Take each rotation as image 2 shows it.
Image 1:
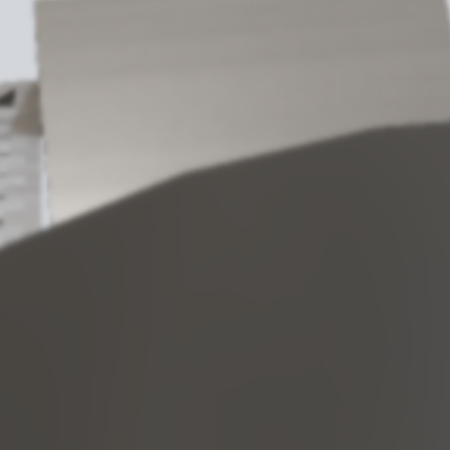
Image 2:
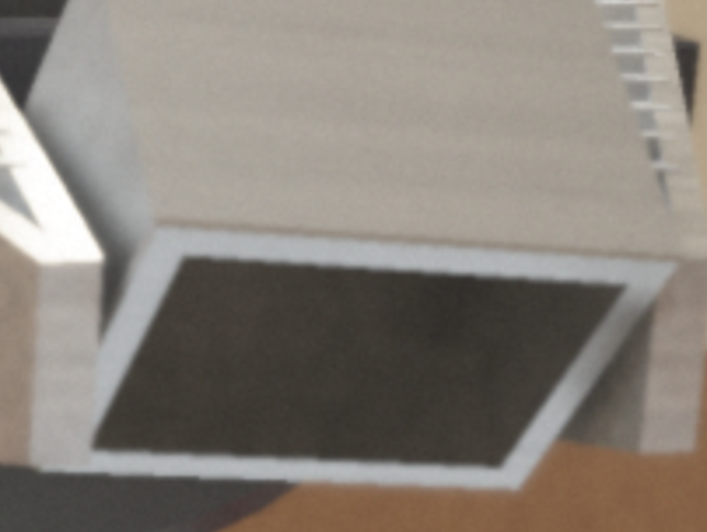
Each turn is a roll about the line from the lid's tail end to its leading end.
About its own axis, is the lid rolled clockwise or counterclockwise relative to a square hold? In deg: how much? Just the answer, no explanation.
5 deg clockwise

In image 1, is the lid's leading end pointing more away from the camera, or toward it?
Away
